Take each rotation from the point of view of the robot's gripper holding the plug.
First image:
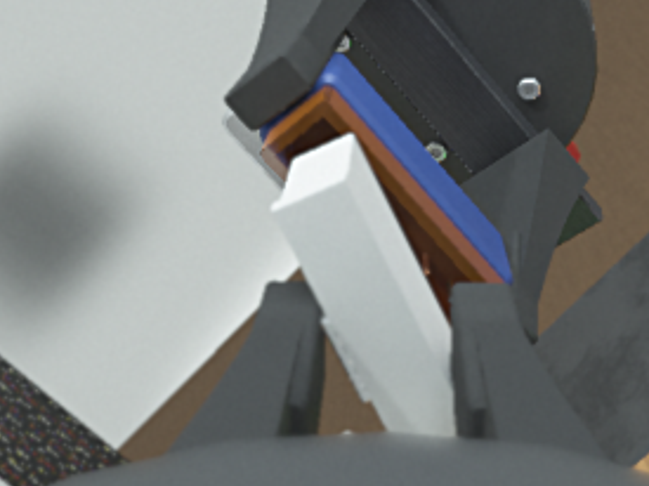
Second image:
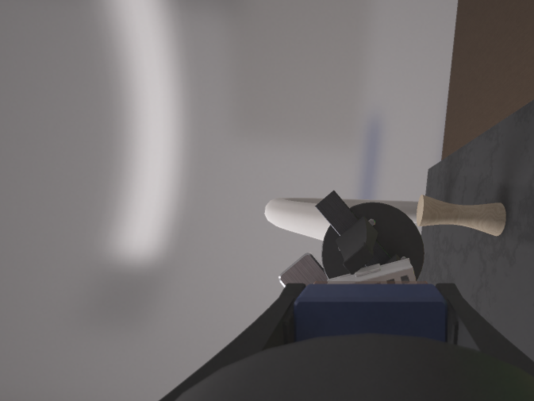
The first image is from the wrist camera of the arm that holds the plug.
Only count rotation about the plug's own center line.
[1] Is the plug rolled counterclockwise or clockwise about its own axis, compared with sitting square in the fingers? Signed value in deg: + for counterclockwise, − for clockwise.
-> 26
